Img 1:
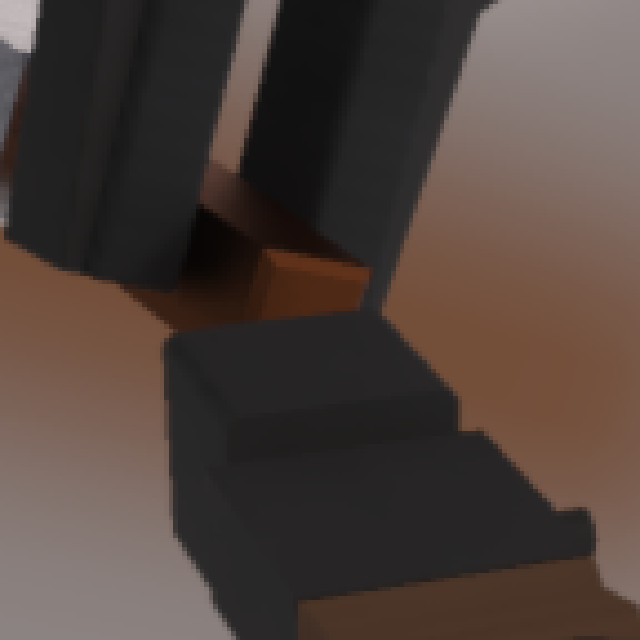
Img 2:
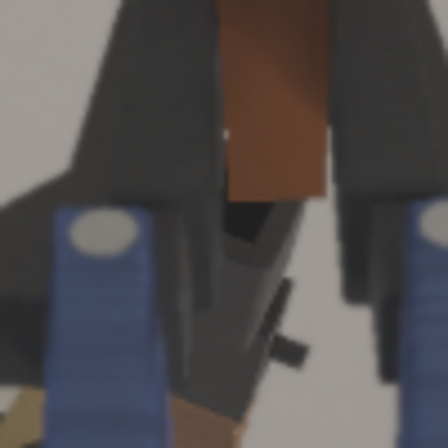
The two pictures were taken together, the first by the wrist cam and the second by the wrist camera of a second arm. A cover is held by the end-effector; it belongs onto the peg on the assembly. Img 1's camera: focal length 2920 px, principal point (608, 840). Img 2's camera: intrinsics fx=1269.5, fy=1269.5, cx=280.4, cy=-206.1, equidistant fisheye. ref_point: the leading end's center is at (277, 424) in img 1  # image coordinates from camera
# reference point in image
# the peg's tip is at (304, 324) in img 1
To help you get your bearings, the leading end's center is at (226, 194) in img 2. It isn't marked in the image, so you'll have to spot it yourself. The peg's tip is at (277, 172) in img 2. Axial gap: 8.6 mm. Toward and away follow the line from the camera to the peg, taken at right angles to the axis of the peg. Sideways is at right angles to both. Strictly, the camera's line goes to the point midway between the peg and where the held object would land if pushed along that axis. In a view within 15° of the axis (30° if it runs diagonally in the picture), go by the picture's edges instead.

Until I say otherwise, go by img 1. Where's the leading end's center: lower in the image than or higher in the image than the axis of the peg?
Lower

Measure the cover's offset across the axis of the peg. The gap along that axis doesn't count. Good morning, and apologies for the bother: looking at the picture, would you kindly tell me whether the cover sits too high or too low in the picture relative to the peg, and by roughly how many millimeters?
Too low, by 6.8 mm

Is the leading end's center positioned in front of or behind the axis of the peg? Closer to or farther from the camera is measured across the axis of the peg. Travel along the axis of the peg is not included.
In front

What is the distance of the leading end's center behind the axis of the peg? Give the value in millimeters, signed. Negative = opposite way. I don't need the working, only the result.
-3.0

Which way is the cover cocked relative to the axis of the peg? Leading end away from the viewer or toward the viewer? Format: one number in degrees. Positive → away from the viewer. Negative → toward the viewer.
+9

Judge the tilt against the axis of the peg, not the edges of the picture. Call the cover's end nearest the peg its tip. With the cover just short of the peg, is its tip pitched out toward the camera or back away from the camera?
Back away from the camera

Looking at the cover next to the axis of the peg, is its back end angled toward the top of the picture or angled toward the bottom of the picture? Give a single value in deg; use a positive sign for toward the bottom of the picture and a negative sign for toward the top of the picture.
+6

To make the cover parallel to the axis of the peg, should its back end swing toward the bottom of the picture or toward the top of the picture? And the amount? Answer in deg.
Up, 6 deg

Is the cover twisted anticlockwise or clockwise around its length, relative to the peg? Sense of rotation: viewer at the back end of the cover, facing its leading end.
Anticlockwise

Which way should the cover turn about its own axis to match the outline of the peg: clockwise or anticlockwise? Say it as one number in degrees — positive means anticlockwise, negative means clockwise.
-20
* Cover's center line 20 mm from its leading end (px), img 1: (369, 543)
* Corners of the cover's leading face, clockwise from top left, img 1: (160, 331), (382, 304), (385, 511), (172, 543)
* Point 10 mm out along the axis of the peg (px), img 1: (373, 375)
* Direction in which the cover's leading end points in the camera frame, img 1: [-0.38, -0.49, 0.78]
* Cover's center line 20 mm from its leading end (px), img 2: (201, 301)
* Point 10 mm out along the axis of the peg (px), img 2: (279, 236)
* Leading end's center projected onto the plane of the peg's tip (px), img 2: (223, 138)
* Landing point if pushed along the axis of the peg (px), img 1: (220, 379)

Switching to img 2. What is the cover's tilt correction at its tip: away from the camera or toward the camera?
The tip needs 2° away from the camera.
